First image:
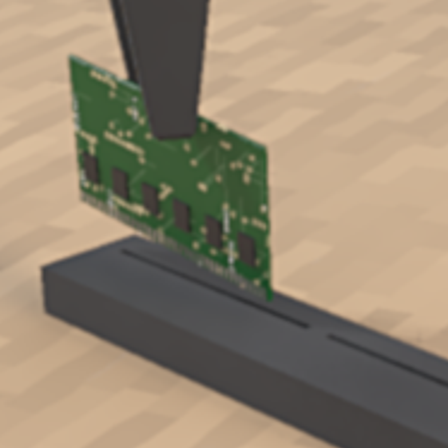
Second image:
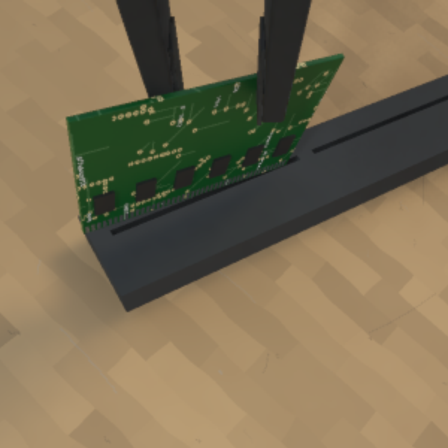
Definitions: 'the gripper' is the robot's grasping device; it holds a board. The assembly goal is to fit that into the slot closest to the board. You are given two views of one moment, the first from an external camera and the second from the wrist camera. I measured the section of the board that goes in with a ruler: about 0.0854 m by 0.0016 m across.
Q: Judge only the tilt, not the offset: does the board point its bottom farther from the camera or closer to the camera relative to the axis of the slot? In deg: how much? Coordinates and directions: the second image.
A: Farther, 1°
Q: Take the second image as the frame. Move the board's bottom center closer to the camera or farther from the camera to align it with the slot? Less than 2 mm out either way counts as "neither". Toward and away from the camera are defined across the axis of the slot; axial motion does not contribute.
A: Farther
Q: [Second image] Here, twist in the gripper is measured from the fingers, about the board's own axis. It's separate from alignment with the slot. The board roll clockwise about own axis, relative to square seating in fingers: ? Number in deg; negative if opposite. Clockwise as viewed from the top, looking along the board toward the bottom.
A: -30
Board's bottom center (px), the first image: (173, 249)
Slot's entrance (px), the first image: (210, 287)
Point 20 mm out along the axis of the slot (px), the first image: (207, 224)
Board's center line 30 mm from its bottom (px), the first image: (167, 158)
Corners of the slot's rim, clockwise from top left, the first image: (120, 252), (126, 250), (309, 325), (302, 327)
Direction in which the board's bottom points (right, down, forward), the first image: [0.01, 0.84, 0.54]
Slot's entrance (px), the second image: (211, 192)
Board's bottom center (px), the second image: (193, 194)
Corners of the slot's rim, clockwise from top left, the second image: (112, 229), (294, 156), (297, 160), (115, 234)
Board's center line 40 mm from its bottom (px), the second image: (217, 109)
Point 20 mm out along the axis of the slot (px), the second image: (215, 157)
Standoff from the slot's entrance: 10.5 mm
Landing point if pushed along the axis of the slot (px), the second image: (193, 211)
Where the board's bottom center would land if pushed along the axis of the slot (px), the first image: (175, 281)
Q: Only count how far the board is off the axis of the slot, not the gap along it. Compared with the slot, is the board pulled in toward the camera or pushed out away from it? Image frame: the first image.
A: Pushed out
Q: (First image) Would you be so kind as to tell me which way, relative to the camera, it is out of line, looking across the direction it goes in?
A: Away from the camera
